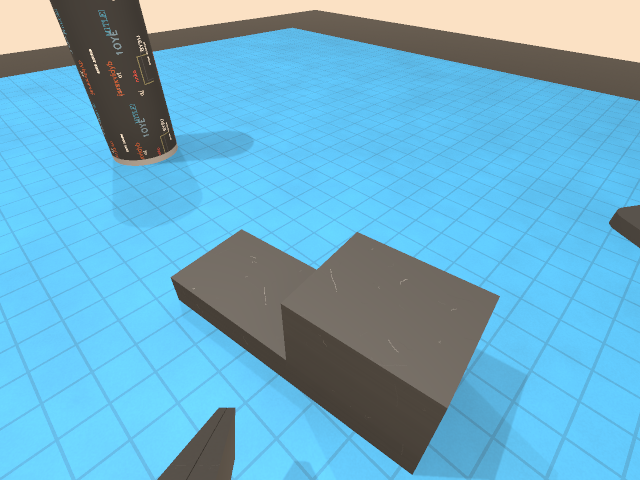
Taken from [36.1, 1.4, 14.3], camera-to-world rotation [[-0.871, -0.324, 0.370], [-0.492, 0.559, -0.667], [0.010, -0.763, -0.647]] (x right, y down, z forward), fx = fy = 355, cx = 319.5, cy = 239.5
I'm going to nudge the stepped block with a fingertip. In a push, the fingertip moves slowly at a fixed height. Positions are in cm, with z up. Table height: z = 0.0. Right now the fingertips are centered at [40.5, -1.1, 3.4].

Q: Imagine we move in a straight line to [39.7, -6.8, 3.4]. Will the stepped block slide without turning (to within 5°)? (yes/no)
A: yes
